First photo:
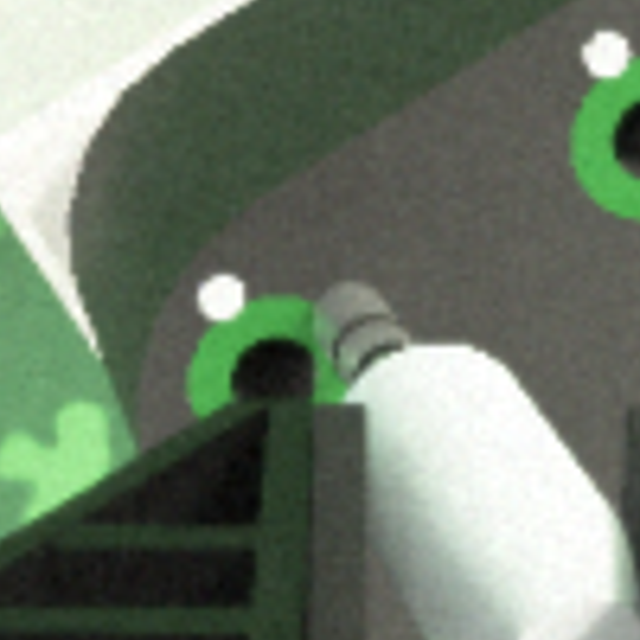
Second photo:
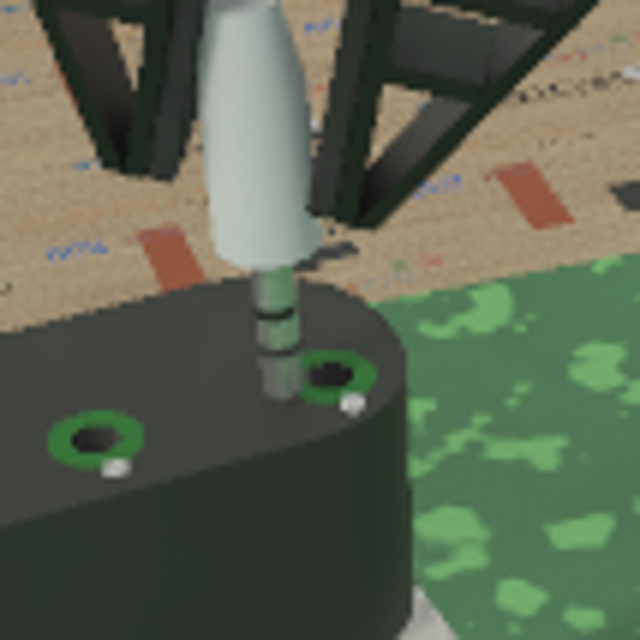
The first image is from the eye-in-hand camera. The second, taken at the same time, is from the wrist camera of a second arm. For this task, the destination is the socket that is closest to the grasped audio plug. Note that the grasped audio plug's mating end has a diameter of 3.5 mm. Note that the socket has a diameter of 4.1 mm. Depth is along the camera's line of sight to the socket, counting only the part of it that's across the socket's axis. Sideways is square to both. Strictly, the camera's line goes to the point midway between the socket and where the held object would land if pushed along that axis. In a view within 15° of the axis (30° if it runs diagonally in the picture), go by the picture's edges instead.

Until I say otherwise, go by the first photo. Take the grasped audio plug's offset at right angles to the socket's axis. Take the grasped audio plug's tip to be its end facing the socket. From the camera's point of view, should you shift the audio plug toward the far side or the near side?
The far side

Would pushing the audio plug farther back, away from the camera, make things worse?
No

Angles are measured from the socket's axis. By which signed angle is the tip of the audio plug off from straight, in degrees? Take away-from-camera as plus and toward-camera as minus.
-3°

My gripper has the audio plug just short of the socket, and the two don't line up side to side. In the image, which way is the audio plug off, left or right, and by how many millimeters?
Right, 4 mm

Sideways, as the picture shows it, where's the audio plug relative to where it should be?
Too far right
